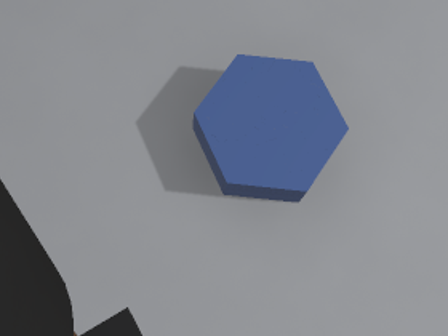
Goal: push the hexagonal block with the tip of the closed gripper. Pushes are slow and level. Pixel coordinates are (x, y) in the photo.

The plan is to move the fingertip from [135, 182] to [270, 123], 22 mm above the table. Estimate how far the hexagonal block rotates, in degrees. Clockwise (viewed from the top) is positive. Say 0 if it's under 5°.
0
